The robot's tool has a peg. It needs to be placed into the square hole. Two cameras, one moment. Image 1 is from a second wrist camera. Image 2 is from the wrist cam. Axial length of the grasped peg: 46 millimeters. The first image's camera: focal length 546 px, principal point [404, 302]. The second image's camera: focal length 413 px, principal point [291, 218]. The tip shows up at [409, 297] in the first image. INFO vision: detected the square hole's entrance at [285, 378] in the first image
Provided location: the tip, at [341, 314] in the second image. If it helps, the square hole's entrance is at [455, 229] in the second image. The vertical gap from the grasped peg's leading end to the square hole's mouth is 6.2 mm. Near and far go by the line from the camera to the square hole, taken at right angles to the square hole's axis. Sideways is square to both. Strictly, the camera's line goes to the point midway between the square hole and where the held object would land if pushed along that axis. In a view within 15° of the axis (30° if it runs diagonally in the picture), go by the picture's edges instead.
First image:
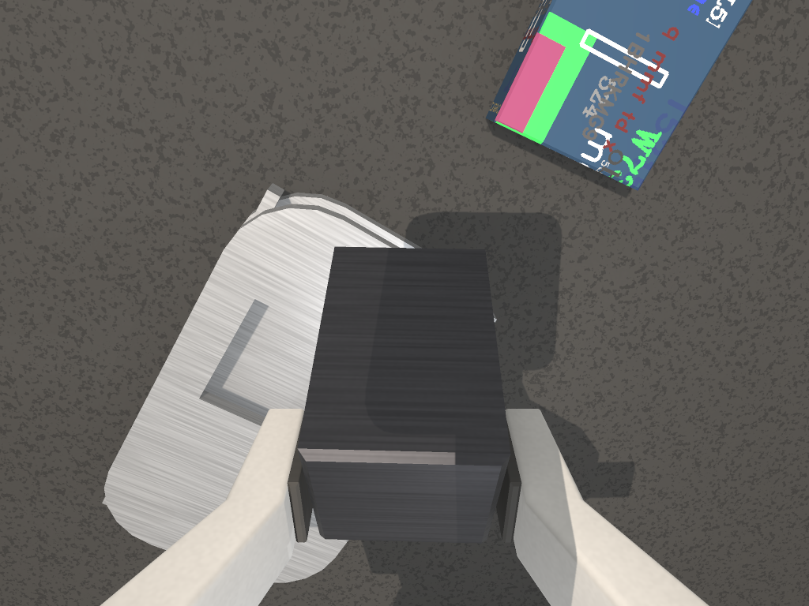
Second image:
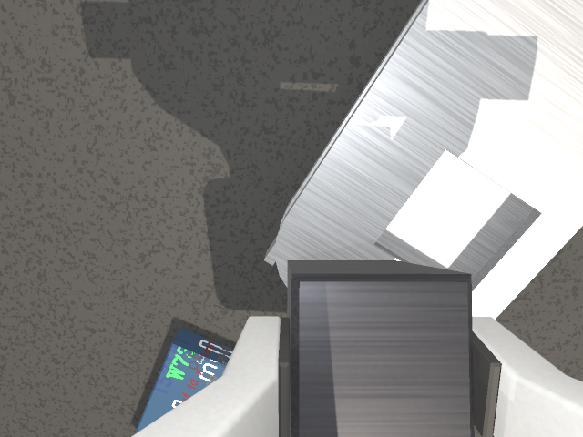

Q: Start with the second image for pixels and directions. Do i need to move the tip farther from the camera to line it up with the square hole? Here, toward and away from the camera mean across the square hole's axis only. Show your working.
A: The second image: tip at [341, 314], square hole at [455, 229]
The first image: tip at [409, 297], square hole at [285, 378]
Let g be the gap along the axis, d the offset away from the second image's camera, and s the offset to the right in the second image
s ≈ -36.1 mm
In the second image it looks -1.0 mm out along the axis: 0.44 g + 0.84 d + 0.31 s = -1.0
In the first image it looks -22.4 mm out along the axis: 0.54 g - 0.64 d + 0.56 s = -22.4
Solving: g = 6.4 mm, d = 8.8 mm
=> No

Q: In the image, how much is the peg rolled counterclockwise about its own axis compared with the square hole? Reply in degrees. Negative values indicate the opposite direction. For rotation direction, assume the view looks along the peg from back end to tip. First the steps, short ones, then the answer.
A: Across its tip, its midline runs from [291, 314] to [391, 314]
Matched to the square hole, that would run from [299, 287] to [383, 341]
So it's rolled about 32° counterclockwise
=> 32

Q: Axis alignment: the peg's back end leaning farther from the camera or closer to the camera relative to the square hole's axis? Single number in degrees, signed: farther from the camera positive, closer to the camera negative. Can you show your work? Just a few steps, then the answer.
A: Tip at [341, 314]
30 mm back along its center line: [363, 342]
If it were straight, that would be at [348, 394]
The difference has a component of 38.3 px closer to the camera
At about 4.33 px/mm, that's 38.3 / 4.33 = 8.8 mm
Its back end leans asin(8.8 / 30) = 17° that way, so its tip points farther from the camera
=> -17
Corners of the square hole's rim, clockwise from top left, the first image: [254, 298], [372, 358], [311, 448], [198, 398]
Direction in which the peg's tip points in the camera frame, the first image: [0.03, -0.71, 0.71]
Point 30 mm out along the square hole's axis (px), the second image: [503, 281]
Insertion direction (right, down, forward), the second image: [0.07, -0.31, 0.95]
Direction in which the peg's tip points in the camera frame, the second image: [-0.03, 0.05, 1.00]
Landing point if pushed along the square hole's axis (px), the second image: [340, 303]
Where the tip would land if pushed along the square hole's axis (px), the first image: [407, 286]
